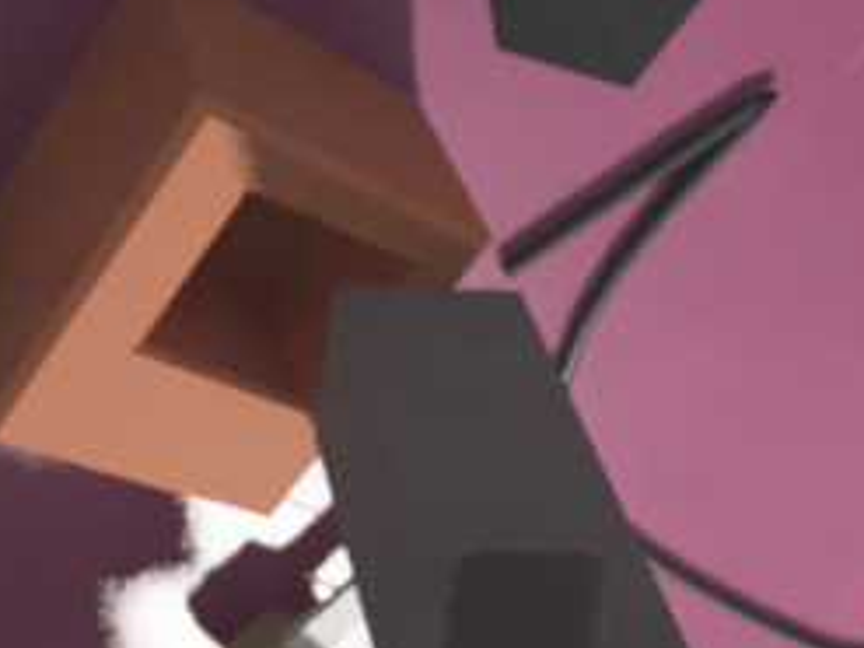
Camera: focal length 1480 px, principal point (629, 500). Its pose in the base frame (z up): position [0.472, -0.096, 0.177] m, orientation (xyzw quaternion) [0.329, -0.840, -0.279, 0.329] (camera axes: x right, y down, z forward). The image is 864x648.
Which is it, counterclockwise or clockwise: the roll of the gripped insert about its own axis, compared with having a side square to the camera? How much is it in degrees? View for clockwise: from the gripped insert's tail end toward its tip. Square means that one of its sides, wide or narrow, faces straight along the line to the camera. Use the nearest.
Clockwise, 25 degrees
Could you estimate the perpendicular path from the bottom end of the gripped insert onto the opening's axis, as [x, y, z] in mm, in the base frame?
[19.3, 3.9, 0.0]
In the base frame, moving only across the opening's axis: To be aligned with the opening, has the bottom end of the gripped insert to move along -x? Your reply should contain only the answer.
No
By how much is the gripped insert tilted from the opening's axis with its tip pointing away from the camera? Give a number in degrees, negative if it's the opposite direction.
3
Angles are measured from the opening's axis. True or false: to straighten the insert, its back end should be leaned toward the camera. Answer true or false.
false
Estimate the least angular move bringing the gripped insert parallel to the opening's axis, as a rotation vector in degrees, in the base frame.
[1, -4, 0]
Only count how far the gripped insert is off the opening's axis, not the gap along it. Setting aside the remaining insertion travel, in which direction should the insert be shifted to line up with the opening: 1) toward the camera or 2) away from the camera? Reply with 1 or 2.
1
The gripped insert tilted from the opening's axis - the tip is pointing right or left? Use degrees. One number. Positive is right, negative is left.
3
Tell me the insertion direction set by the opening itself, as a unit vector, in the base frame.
[0.00, 0.00, -1.00]
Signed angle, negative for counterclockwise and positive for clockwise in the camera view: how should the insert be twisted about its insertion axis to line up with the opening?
27°
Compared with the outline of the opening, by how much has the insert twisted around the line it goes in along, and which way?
Anticlockwise, 27°.
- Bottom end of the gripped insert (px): (415, 364)
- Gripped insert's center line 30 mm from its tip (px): (473, 522)
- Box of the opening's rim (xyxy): [141, 193, 415, 408]
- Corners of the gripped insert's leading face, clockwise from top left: (335, 285), (520, 290), (486, 434), (313, 436)
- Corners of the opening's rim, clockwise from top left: (248, 193), (415, 271), (309, 408), (141, 347)
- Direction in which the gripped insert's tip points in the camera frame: [-0.32, -0.67, 0.68]
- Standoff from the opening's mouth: 1.2 mm
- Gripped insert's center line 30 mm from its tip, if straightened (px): (488, 527)
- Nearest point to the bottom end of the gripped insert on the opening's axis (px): (283, 314)
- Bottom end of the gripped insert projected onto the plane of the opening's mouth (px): (413, 358)
